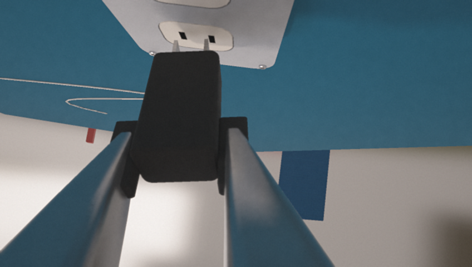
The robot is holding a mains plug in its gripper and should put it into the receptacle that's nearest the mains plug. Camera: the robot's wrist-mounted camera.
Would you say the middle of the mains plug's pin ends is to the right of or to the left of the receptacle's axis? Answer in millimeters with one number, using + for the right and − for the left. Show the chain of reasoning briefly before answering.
Tip at (192, 45), receptacle at (197, 37)
Gap along the axis ≈ 4.8 mm
Pushed straight in, it lands at (193, 34)
Its miss has a component of 3.9 px to the left
Scale that way ≈ 2.36 px/mm
Offset = 3.9 / 2.36 = 1.7 mm
So: -1.7
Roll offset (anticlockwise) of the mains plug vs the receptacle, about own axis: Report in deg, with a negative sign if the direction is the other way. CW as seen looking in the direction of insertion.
3
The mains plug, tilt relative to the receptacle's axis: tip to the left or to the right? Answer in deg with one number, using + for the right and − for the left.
-1
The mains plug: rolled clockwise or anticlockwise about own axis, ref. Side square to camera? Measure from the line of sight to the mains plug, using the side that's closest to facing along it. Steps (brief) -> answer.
Across its tip, its midline runs from (175, 46) to (208, 44)
Square to the camera, that would run from (175, 42) to (208, 48)
So it's rolled about 14° anticlockwise
So: anticlockwise
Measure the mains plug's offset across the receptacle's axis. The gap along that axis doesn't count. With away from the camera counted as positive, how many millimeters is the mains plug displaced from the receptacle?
-2.1 mm
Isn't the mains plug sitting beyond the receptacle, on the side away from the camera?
No
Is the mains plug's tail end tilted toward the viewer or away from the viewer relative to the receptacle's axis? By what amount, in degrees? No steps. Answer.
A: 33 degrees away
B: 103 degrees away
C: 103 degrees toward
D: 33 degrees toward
D
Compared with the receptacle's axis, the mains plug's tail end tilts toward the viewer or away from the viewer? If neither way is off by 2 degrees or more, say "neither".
toward
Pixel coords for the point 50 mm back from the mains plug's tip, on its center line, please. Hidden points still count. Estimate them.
(180, 137)
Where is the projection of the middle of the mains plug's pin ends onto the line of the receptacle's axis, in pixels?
(195, 47)
